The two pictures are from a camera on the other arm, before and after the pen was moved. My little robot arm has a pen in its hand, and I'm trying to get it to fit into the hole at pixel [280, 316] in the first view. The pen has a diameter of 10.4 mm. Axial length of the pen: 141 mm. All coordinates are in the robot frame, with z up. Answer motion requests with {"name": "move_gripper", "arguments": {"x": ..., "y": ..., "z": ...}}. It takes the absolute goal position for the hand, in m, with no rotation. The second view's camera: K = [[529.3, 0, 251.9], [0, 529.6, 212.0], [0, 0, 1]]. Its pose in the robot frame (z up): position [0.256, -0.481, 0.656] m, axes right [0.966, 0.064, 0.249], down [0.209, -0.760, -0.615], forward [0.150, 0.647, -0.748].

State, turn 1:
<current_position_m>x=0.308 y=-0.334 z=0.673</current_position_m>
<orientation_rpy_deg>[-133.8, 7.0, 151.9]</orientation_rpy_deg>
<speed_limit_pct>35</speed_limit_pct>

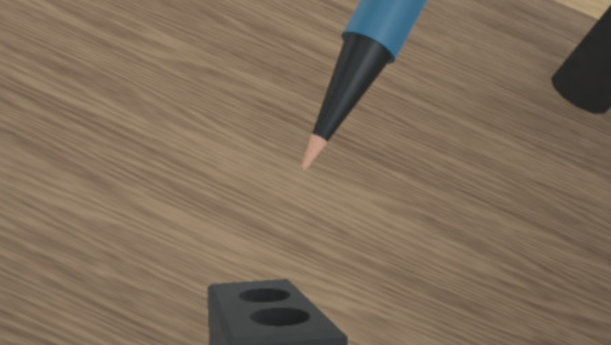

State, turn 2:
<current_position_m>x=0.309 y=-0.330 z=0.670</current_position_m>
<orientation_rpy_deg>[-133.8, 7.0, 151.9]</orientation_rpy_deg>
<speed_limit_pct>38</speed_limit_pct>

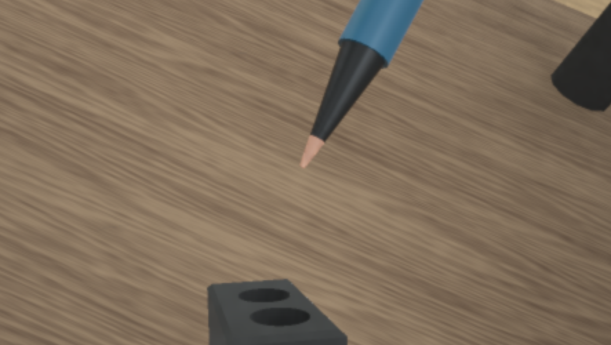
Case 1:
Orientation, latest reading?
[-133.8, 7.0, 151.9]
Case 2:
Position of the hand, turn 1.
x=0.308 y=-0.334 z=0.673
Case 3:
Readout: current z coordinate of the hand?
0.670
